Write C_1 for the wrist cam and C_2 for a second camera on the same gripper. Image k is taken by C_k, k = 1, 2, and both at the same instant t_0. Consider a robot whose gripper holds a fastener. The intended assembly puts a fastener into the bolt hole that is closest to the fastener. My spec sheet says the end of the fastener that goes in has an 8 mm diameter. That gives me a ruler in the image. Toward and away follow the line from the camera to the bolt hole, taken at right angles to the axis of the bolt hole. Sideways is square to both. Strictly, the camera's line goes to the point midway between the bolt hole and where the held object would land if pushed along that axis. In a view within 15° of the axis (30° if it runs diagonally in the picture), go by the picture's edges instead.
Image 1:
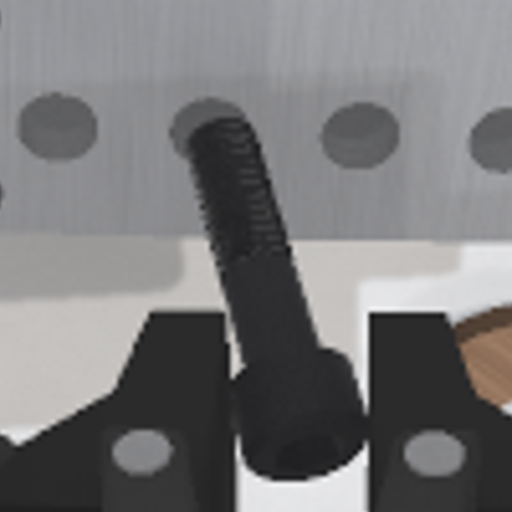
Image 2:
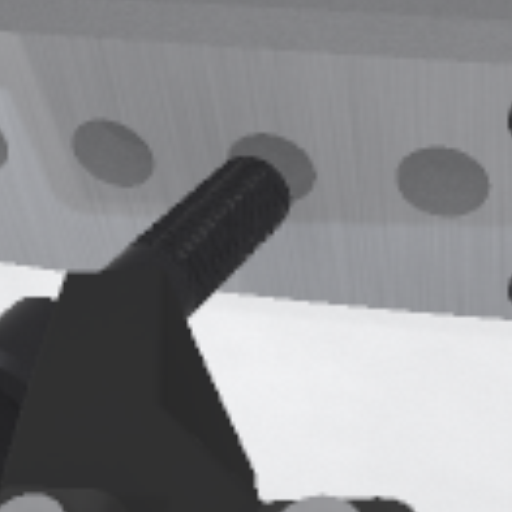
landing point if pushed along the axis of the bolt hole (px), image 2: [262, 173]
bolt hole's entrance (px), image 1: [210, 132]
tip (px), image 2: [255, 191]
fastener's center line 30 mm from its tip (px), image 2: [76, 359]
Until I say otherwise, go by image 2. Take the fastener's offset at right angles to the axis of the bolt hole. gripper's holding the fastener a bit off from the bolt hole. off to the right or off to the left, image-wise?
to the left
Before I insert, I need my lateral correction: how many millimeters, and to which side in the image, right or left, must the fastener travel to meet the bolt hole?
0.6 mm, right
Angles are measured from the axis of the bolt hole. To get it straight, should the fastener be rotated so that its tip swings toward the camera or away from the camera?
Toward the camera
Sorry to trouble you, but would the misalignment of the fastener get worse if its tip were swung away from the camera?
Yes
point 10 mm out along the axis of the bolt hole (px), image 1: [213, 184]
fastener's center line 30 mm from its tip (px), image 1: [286, 372]
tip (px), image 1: [220, 140]
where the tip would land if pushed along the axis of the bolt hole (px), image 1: [219, 127]
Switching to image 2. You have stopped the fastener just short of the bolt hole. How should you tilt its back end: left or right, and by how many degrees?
Right, 16°
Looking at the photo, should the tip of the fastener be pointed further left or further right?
It should be pointed further left.
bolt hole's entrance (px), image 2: [271, 168]
